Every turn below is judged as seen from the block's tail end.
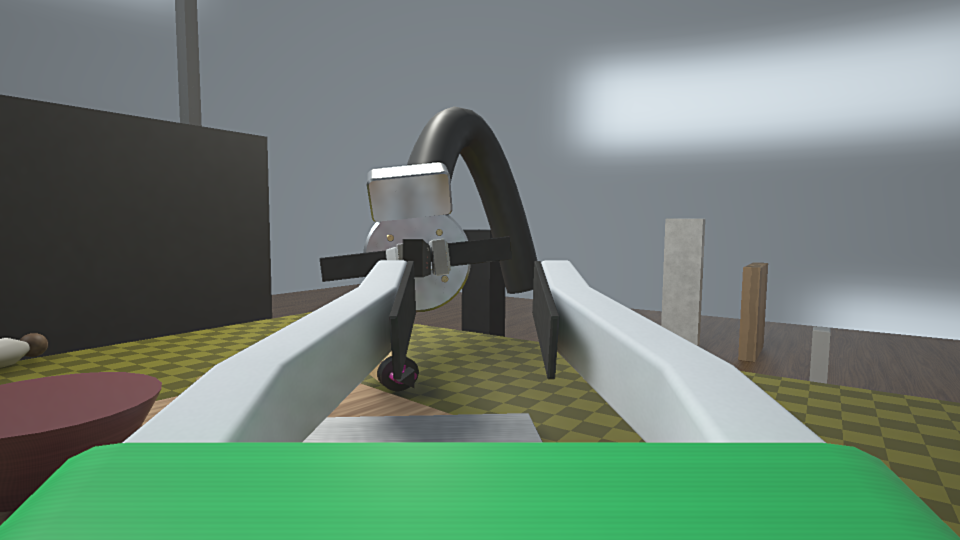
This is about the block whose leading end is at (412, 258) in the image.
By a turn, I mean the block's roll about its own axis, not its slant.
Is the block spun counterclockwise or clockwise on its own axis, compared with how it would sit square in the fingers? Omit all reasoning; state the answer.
counterclockwise
